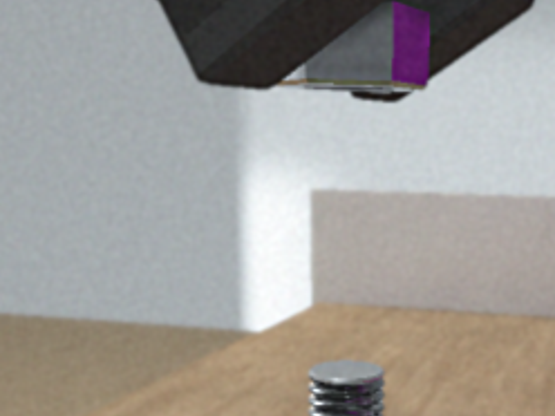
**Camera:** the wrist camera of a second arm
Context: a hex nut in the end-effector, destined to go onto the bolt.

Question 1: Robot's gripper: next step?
It's lined up and straight, so push it straight on.
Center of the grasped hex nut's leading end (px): (348, 88)
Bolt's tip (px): (346, 369)
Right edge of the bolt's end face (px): (385, 369)
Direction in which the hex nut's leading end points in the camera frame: [-0.02, 0.97, 0.26]
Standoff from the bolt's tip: 20.3 mm
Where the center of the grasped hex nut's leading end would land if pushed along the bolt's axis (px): (346, 369)
